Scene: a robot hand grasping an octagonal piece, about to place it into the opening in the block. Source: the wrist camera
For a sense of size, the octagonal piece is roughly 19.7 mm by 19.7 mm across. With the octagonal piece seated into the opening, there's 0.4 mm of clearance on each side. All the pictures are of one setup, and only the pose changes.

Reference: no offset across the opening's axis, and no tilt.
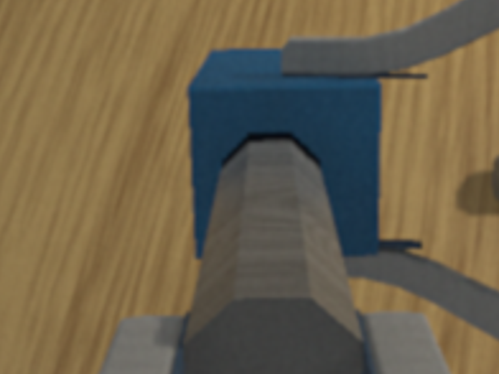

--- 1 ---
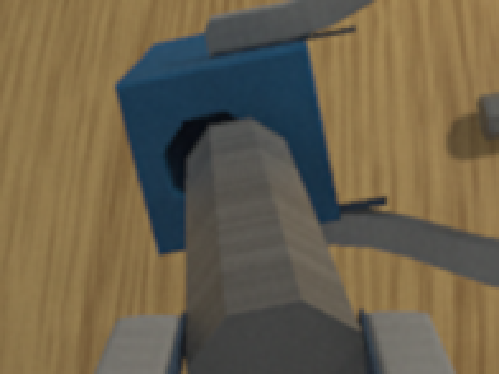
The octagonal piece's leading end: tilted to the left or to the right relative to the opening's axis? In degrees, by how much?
4° left

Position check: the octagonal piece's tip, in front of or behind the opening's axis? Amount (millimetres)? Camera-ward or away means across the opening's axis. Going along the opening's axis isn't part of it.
1 mm in front

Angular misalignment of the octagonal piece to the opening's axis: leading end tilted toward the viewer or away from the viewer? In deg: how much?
3° toward

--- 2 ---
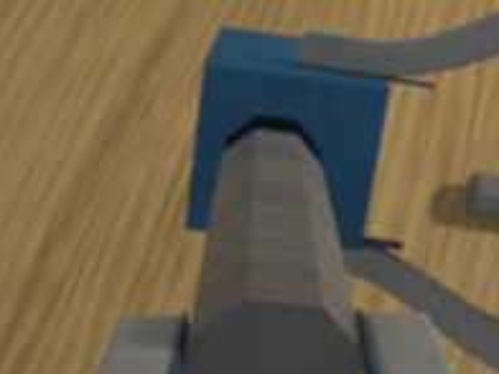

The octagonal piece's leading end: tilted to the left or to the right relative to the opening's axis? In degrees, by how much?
0°

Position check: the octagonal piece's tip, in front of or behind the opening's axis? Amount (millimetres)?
0 mm

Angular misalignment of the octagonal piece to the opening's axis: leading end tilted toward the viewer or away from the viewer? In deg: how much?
1° toward

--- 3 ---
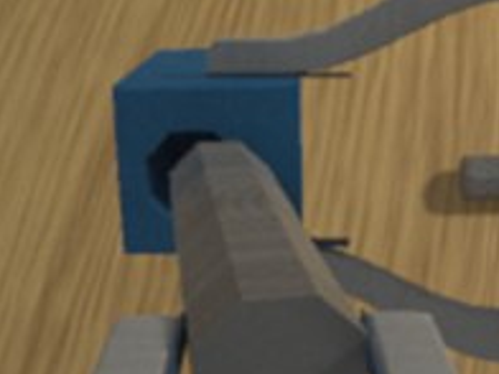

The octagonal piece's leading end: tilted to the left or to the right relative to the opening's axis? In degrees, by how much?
9° left

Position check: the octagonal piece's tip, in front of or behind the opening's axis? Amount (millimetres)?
2 mm in front

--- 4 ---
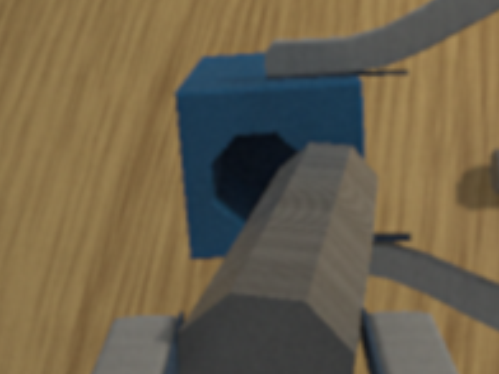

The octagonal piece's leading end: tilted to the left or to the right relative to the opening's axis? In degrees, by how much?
10° right

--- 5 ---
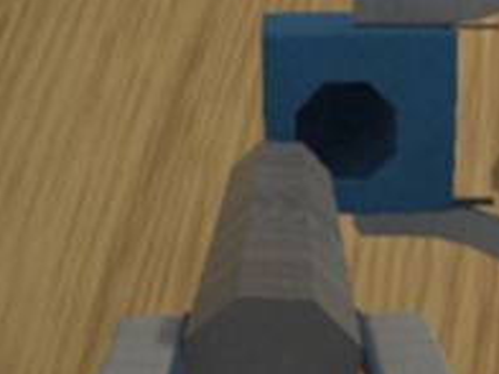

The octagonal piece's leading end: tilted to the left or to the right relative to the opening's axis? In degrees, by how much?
1° right

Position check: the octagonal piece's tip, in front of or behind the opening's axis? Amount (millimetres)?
8 mm behind

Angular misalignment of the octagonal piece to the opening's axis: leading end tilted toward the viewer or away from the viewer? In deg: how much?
0°

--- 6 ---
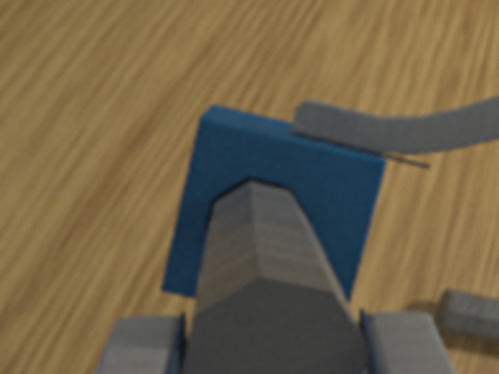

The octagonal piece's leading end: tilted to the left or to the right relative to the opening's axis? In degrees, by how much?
0°

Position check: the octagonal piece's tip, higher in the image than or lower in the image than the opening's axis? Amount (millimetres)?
0 mm

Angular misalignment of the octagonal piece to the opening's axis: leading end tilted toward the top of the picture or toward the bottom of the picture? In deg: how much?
0°

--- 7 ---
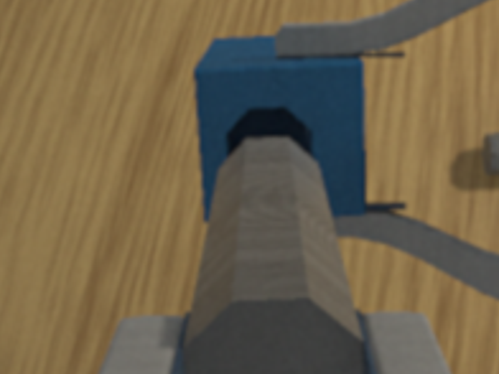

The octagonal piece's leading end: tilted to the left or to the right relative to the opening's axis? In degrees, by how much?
0°

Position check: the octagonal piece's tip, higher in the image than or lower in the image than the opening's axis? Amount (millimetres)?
0 mm

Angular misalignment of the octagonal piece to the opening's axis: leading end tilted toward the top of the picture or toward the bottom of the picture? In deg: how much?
0°
